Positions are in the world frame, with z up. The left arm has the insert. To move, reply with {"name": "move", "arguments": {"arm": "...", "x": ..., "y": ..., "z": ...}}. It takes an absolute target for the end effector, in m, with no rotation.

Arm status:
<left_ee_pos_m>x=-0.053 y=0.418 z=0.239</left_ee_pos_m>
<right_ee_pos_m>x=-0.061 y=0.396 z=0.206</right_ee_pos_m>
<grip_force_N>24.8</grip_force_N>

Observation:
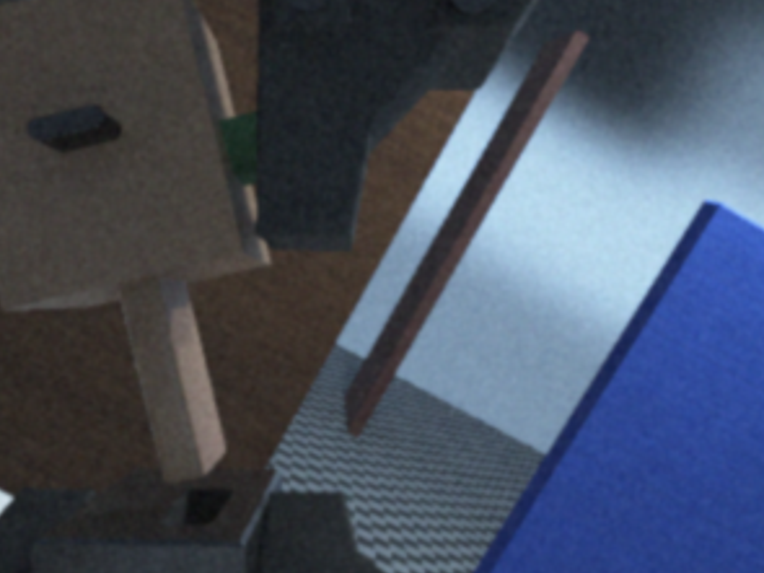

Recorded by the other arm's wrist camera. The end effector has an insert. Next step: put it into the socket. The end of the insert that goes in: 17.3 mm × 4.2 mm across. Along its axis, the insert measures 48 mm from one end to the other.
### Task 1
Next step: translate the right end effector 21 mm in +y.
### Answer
{"name": "move", "arguments": {"arm": "right", "x": -0.061, "y": 0.417, "z": 0.206}}
